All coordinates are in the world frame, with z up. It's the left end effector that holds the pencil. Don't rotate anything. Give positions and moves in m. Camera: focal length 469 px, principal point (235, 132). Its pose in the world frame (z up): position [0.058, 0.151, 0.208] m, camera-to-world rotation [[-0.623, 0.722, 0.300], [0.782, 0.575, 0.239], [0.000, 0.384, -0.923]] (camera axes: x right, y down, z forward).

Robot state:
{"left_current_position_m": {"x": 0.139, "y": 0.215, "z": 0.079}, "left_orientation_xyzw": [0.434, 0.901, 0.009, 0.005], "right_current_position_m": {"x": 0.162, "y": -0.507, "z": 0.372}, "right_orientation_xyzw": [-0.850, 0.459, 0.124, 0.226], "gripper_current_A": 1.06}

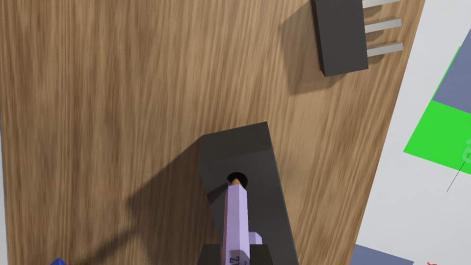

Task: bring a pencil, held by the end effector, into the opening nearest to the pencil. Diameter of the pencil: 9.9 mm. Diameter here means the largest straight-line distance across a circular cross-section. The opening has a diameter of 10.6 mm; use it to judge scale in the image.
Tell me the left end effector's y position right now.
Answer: 0.215
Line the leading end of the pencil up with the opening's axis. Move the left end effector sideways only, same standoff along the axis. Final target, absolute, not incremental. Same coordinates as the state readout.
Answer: {"x": 0.140, "y": 0.217, "z": 0.079}
